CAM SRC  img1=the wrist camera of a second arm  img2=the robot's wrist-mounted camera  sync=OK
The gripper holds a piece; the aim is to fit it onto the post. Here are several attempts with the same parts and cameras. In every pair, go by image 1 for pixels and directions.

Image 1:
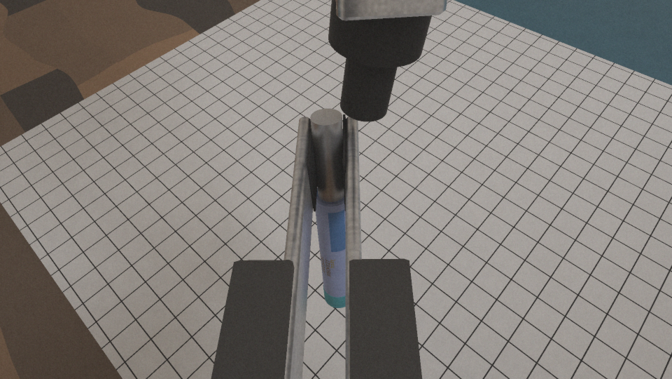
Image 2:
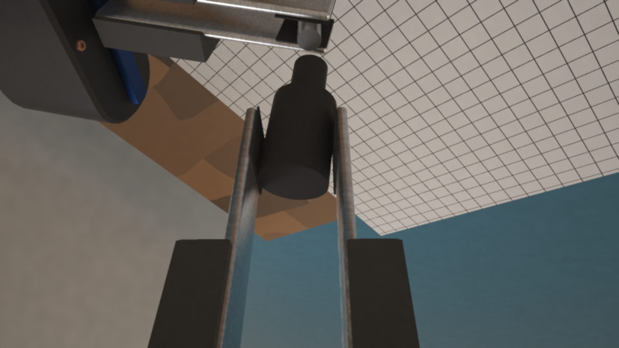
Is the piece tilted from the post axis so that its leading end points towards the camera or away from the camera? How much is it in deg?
Away, 5.8 deg
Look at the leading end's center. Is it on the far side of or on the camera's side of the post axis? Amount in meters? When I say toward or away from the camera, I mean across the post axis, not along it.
Far side, 0.001 m

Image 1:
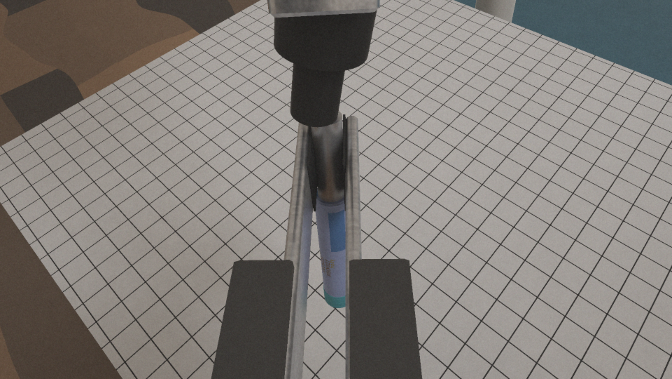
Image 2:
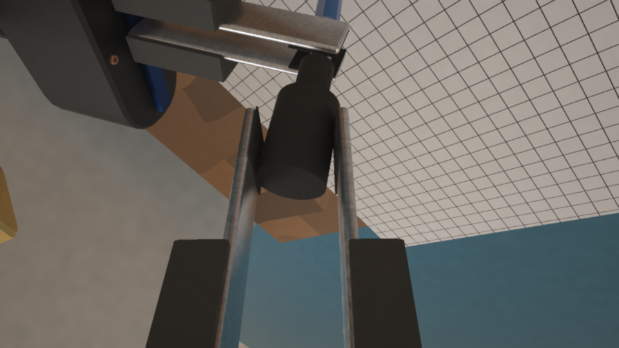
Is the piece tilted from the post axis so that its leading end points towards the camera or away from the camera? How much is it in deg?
Away, 4.1 deg
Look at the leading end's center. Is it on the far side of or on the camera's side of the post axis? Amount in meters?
0.000 m

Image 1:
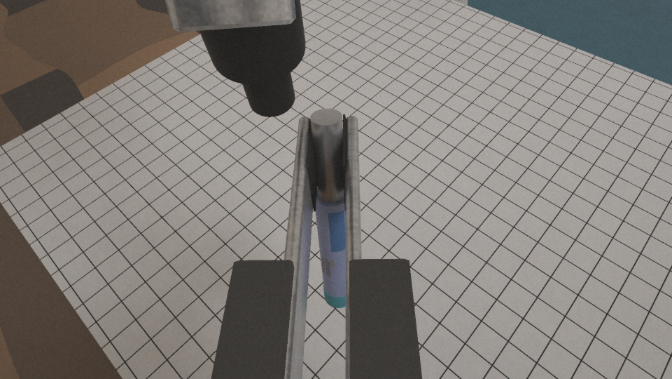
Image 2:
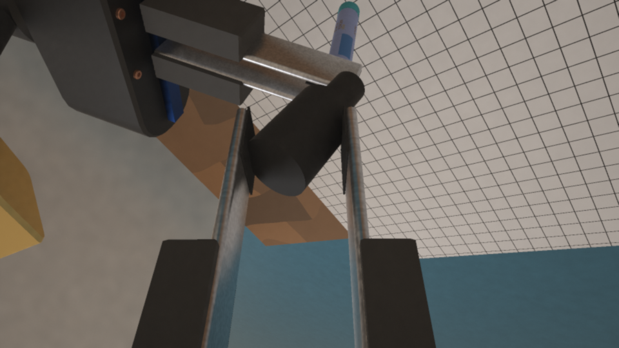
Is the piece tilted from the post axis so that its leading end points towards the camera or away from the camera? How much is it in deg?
Away, 22.3 deg
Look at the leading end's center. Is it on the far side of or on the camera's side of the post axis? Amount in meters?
Far side, 0.008 m

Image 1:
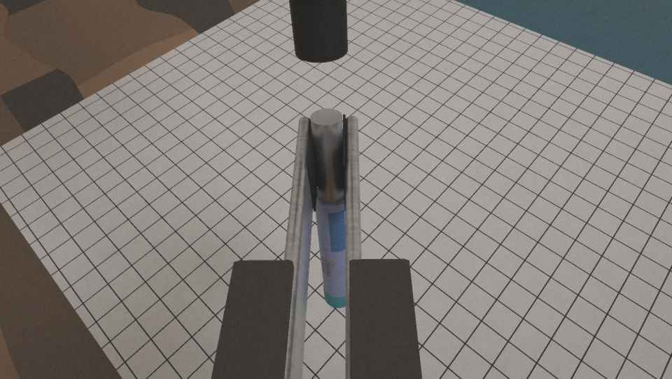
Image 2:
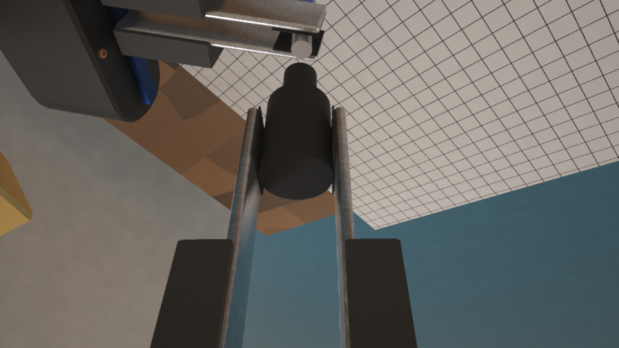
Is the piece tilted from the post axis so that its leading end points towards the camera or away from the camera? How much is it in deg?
0.0 deg
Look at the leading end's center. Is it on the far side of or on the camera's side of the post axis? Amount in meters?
0.000 m

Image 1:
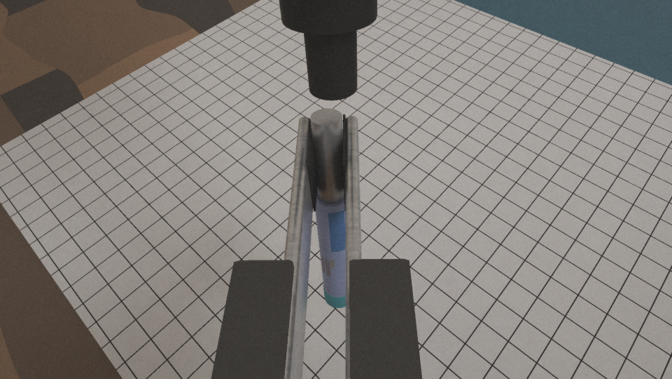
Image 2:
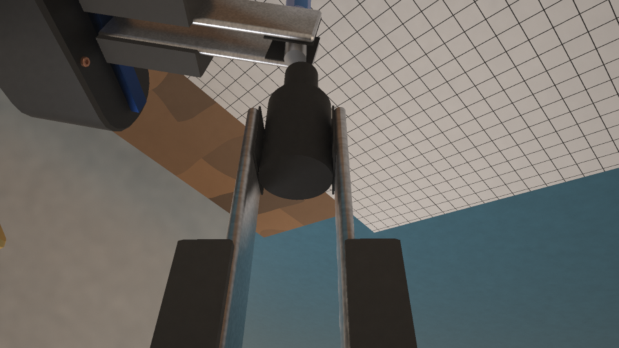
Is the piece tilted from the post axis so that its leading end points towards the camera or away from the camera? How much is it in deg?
Away, 0.7 deg
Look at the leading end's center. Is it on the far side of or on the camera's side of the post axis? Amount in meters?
Far side, 0.003 m

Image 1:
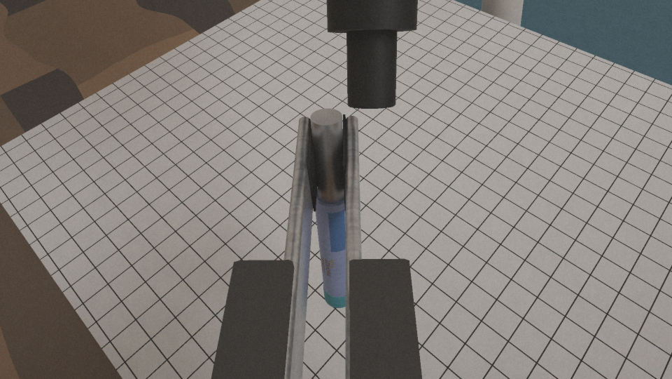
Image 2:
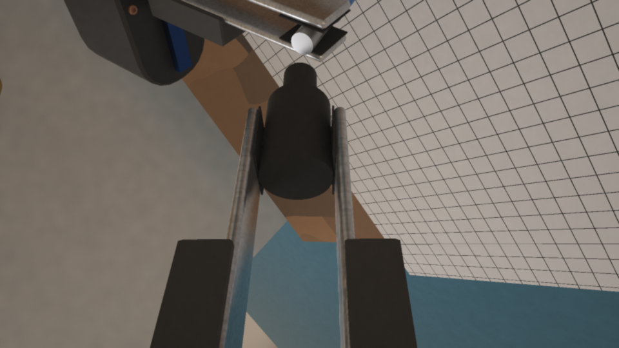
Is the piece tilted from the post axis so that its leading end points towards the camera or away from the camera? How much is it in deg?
Towards, 22.3 deg
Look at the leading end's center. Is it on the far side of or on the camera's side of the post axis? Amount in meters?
Far side, 0.001 m
